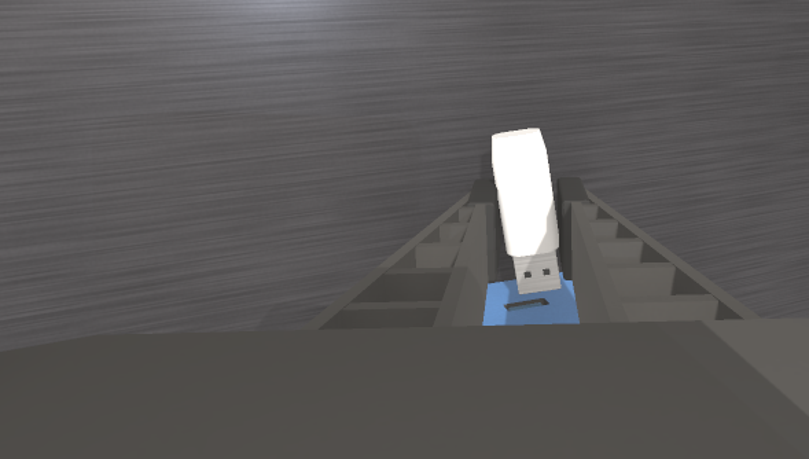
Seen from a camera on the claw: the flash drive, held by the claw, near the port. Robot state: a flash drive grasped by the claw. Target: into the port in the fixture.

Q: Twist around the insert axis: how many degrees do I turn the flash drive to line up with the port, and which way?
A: 20°, counterclockwise
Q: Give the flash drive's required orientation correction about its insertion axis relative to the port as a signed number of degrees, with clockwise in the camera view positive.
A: -20°
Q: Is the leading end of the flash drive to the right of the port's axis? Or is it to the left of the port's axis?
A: right
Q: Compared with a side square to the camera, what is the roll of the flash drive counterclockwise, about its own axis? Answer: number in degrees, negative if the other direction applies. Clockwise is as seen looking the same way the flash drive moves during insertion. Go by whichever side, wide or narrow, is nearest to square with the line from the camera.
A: -2
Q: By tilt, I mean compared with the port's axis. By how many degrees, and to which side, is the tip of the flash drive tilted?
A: 7° to the right
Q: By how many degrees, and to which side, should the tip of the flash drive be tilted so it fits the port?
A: 7° to the left
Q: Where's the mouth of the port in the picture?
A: (526, 304)
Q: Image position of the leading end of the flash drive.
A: (539, 288)
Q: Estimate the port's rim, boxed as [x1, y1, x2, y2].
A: [502, 297, 550, 311]
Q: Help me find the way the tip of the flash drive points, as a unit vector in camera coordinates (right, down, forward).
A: [0.15, 0.97, 0.19]
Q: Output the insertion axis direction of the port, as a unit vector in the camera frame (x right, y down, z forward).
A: [0.02, 0.99, 0.16]
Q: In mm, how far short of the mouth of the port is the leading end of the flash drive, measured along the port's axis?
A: 4 mm
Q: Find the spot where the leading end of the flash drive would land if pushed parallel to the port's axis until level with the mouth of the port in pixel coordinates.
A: (540, 302)
